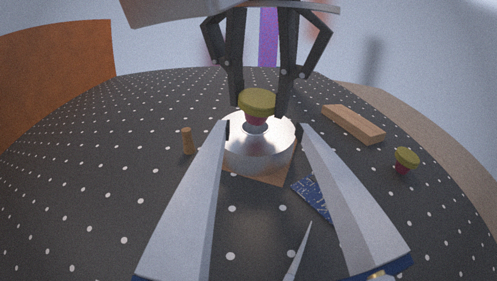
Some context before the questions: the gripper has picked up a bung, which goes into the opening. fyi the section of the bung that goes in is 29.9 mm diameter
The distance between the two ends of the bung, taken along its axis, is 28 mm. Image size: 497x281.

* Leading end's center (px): x=255, y=119
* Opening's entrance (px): x=255, y=126
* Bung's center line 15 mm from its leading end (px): x=257, y=107
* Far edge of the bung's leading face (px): x=255, y=113
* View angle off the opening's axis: 55°
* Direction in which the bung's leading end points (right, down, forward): [-0.13, 0.71, 0.69]
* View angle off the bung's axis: 54°
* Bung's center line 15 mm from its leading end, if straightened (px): x=255, y=106
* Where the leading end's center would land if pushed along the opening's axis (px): x=255, y=128
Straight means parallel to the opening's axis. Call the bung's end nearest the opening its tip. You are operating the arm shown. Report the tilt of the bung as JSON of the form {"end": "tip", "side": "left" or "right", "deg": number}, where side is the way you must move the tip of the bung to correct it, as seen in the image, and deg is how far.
{"end": "tip", "side": "right", "deg": 9}
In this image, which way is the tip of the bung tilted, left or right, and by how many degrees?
Left, 9 degrees
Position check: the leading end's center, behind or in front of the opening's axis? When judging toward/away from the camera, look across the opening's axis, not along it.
In front
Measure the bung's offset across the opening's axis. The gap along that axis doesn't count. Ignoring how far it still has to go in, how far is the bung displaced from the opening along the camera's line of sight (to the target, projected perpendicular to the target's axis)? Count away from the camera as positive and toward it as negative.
-5 mm
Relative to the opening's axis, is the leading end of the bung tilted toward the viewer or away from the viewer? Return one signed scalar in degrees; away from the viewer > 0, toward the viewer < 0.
5
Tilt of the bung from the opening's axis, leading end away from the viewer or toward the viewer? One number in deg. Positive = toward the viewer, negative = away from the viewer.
-5
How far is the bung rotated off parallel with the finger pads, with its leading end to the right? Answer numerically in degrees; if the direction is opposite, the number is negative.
-9
